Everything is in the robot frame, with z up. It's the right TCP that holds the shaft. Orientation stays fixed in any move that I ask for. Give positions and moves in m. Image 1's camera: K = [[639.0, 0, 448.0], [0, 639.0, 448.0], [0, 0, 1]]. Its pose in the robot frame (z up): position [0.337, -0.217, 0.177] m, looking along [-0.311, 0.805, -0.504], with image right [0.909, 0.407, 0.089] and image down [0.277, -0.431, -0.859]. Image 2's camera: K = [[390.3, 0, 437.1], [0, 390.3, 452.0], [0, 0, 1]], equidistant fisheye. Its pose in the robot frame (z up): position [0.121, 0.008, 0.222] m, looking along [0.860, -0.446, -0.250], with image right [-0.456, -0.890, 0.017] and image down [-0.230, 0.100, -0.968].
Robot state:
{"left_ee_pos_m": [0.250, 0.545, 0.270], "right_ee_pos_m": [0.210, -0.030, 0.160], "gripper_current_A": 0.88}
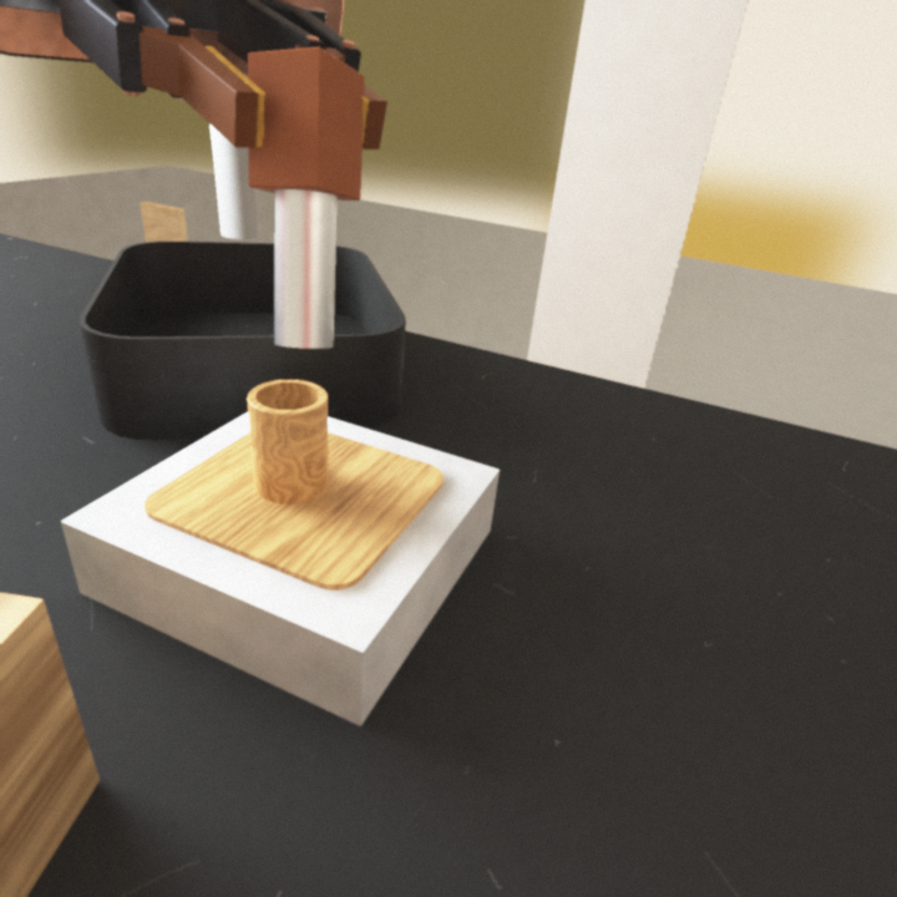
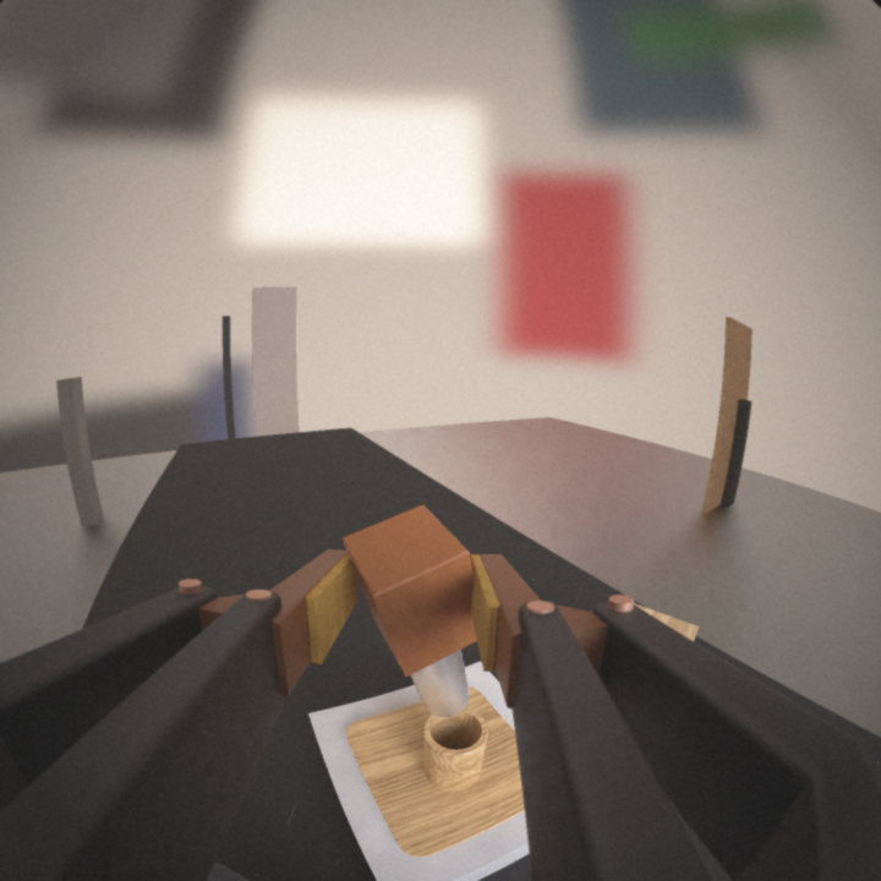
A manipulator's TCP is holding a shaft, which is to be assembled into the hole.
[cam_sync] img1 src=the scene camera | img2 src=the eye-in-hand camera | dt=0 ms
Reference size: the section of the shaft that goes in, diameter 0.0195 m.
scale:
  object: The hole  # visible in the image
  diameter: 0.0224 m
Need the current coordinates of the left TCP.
[0.250, 0.545, 0.270]
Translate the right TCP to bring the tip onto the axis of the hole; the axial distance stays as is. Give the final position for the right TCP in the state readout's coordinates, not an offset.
[0.204, -0.033, 0.160]
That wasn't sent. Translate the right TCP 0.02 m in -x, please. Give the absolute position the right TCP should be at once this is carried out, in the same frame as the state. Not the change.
[0.190, -0.030, 0.160]
